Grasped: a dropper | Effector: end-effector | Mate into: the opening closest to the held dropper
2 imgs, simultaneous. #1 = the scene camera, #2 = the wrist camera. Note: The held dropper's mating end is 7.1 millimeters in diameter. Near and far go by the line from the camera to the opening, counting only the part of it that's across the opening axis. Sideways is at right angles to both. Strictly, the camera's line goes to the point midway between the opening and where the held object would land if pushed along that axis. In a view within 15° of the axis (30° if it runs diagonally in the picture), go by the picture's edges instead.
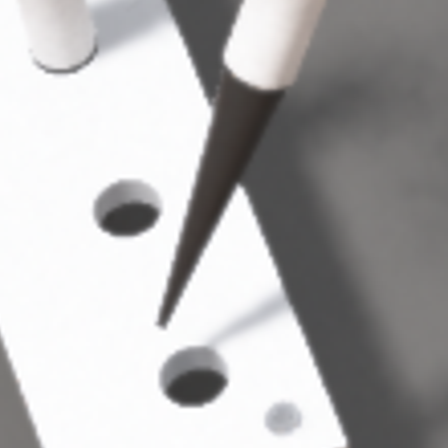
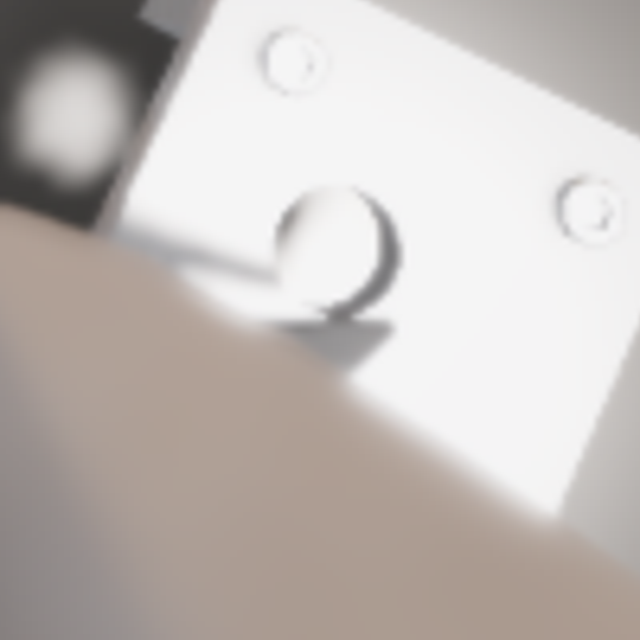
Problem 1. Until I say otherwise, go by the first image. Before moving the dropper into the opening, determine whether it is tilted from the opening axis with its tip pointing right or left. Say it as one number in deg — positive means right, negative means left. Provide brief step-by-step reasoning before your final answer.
Tip at [161, 325]
30 mm back along its center line: [242, 111]
If it were straight, that would be at [123, 173]
The difference has a component of 131.5 px right
At about 9.54 px/mm, that's 131.5 / 9.54 = 13.8 mm
Its tail end leans asin(13.8 / 30) = 27° that way, so its tip points left
So: -27
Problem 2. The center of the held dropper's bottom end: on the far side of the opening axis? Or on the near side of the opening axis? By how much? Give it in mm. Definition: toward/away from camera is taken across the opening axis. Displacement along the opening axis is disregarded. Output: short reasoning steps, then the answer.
The first image: tip at [161, 325], opening at [194, 376]
The second image: tip at [384, 328], opening at [338, 250]
Let g be the gap along the axis, d the offset away from the first image's camera, and s the offset to the right in the first image
s ≈ -2.1 mm
In the first image it looks 6.3 mm out along the axis: 0.53 g + 0.85 d = 6.3
In the second image it looks 3.1 mm across the axis (down is positive): 0.99 d - 0.16 s = 3.1
Solving: g = 7.4 mm, d = 2.8 mm
So: Far side, 2.8 mm
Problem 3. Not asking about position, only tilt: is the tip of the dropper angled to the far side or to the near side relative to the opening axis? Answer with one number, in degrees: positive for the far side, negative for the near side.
-16
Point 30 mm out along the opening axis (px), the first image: [158, 229]
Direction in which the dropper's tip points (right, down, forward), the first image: [-0.35, 0.71, 0.61]
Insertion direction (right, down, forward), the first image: [0.04, 0.47, 0.88]
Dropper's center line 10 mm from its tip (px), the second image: [341, 345]
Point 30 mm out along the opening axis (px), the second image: [527, 335]
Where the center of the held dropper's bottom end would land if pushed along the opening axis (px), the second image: [344, 307]
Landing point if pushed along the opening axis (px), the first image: [170, 360]
